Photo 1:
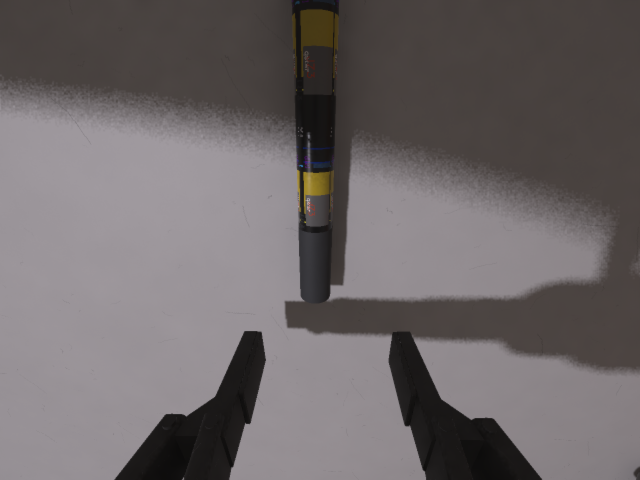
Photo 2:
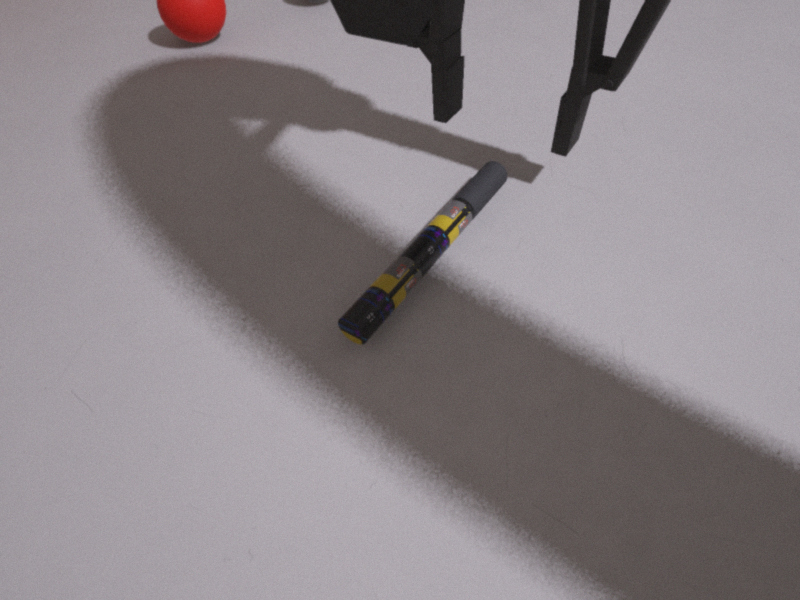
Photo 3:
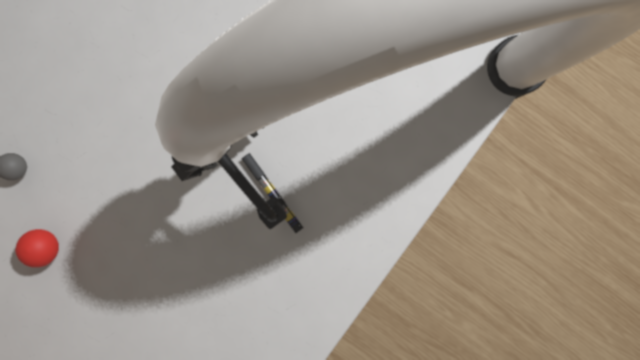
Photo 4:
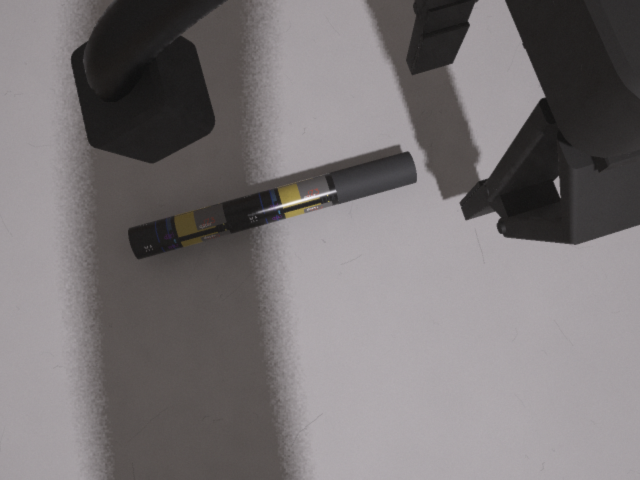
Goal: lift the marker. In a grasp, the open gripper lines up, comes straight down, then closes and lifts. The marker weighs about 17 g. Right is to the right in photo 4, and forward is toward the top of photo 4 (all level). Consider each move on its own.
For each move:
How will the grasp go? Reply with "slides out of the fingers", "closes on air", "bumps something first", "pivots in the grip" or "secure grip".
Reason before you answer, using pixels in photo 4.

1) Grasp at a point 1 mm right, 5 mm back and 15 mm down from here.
Open fingertips: [428, 93] and [473, 214]
Their height above the table: 9 mm
Way in: clear.
Between the pads: nothing. They close 10 mm to the side of it.
Answer: closes on air

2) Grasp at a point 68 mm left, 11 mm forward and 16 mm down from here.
Open fingertips: [294, 65] and [332, 183]
Their height above the table: 8 mm
Way in: a finger hits the marker at [355, 178].
Answer: bumps something first

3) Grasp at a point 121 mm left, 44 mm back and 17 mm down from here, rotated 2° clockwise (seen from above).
Open fingertips: [187, 167] and [218, 295]
Their height above the table: 7 mm
Way in: clear.
The fingers overlap it by 9 mm from their tips.
Width at the pads: 16 mm
Once gripped, the pads press on it head-on.
Weight: about 17 g
Center of mass: [275, 204], 38 mm horizontally from the middle of where it's gripped
The pads can hold that.
Answer: secure grip

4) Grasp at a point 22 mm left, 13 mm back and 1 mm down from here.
Open fingertips: [388, 95] and [434, 223]
Their height above the table: 23 mm
Way in: clear.
Between the pads: nothing. They close 7 mm short of it.
Answer: closes on air

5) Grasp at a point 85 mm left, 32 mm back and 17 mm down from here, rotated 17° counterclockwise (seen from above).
Open fingertips: [241, 154] and [314, 262]
Their height above the table: 7 mm
Way in: clear.
The fingers overlap it by 9 mm from their tips.
Width at the pads: 22 mm
Once gripped, the pads press on it head-on.
Weight: about 17 g
Center of mass: [275, 204], 0 mm horizontally from the middle of where it's gripped
The pads can hold that.
Answer: secure grip

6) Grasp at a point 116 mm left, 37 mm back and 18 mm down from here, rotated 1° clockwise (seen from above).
Open fingertips: [197, 155] and [230, 280]
Their height above the table: 6 mm
Way in: clear.
The fingers overlap it by 10 mm from their tips.
Width at the pads: 16 mm
Once gripped, the pads press on it head-on.
Weight: about 17 g
Center of mass: [275, 204], 31 mm horizontally from the middle of where it's gripped
The pads can hold that.
Answer: secure grip
